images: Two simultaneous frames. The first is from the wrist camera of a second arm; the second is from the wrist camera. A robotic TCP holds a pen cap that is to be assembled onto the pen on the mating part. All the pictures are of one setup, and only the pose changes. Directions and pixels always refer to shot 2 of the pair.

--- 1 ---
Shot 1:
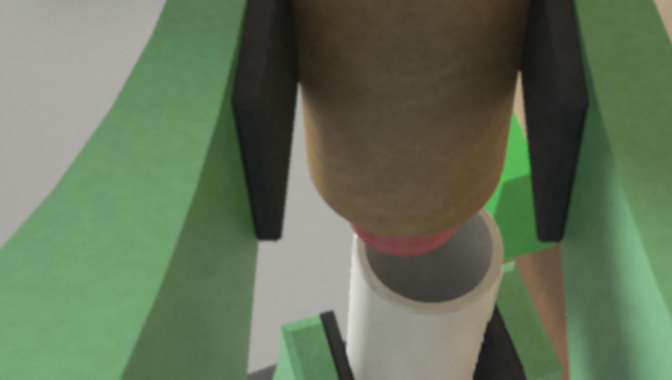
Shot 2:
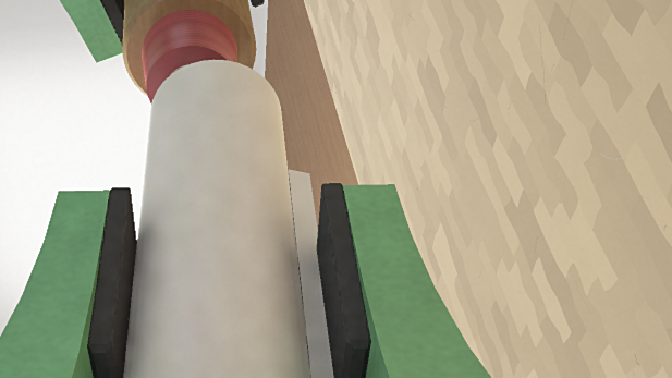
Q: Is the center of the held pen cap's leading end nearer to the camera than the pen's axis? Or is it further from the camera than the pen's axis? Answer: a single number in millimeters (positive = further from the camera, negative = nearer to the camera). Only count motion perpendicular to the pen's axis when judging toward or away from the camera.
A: -0.6
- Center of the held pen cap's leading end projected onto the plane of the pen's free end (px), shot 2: [214, 105]

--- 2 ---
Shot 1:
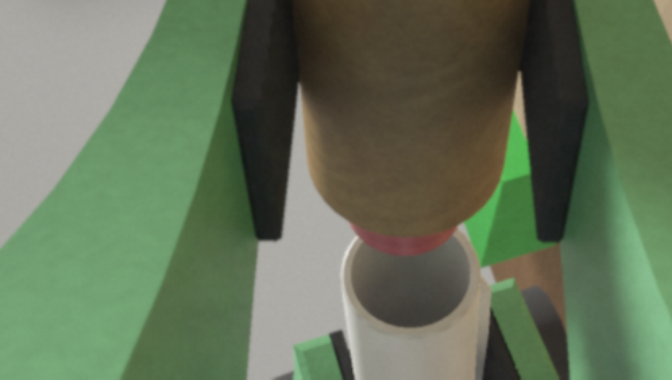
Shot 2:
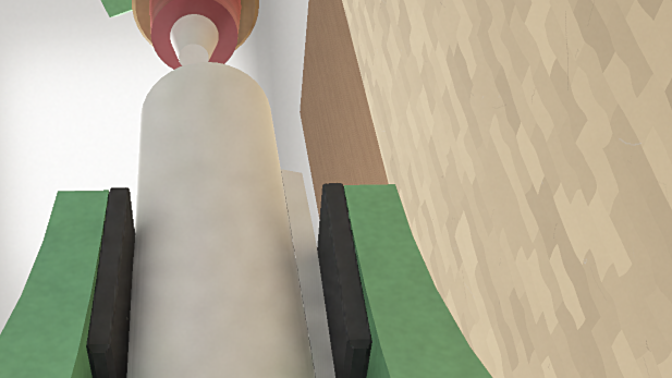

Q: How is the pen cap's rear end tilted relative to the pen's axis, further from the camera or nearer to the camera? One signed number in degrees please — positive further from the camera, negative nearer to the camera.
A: -1

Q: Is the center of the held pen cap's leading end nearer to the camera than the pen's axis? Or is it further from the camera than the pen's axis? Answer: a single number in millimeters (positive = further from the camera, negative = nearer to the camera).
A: 1.6
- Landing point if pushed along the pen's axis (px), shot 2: [206, 68]

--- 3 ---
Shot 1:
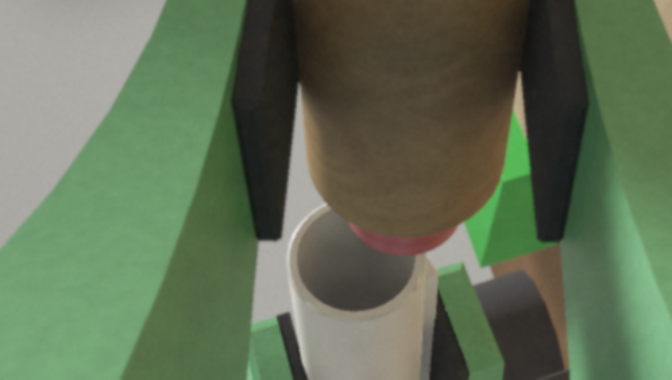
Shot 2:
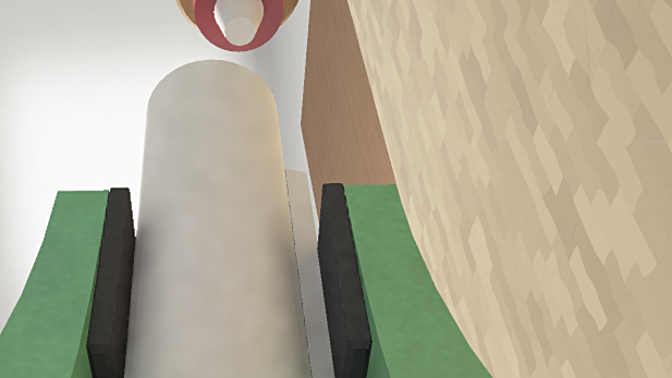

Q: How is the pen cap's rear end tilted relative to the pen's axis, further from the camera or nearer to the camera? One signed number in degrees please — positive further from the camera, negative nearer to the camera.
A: 1

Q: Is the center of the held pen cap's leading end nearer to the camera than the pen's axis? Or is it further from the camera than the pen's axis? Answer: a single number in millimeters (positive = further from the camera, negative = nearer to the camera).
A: 5.2
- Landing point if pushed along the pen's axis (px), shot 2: [211, 68]

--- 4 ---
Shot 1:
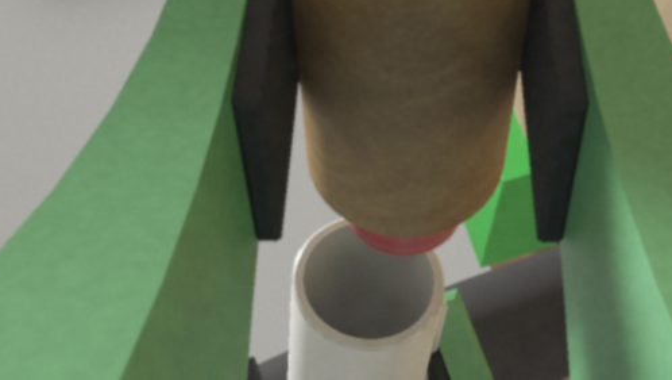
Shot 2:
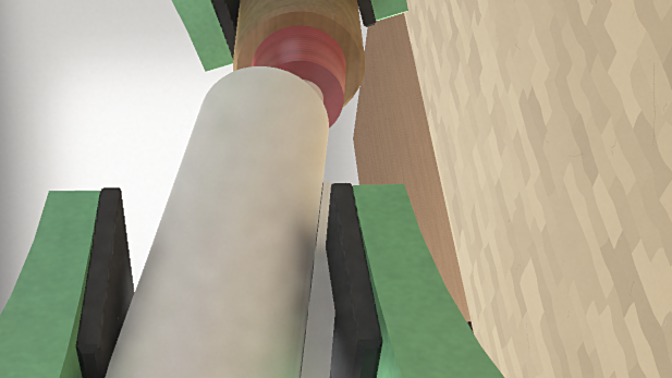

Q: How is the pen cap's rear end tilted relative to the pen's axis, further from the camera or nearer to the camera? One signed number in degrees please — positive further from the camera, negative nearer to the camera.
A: -1

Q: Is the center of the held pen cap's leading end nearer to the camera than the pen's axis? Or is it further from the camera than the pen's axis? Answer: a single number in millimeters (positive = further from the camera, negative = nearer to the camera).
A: -2.1
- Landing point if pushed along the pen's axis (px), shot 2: [264, 109]
